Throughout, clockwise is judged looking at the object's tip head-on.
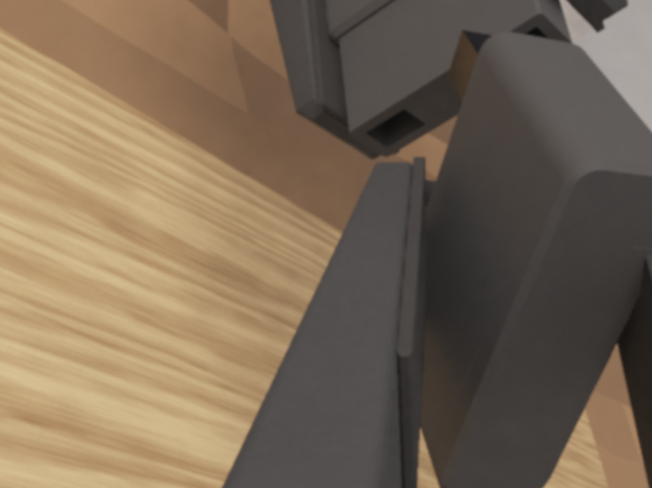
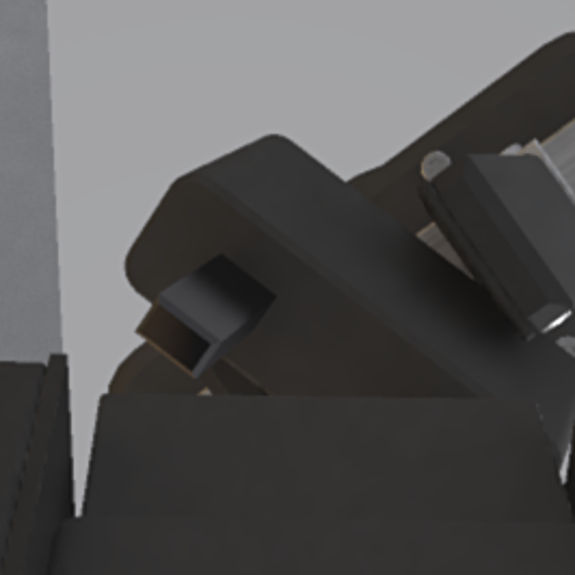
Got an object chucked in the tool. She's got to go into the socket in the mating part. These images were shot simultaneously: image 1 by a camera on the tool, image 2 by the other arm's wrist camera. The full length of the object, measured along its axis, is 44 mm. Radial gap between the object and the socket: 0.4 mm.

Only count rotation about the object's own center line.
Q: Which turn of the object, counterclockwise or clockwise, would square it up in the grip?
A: Clockwise
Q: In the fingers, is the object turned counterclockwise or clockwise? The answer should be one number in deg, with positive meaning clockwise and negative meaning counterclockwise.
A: -17
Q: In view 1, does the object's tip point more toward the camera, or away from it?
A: Away
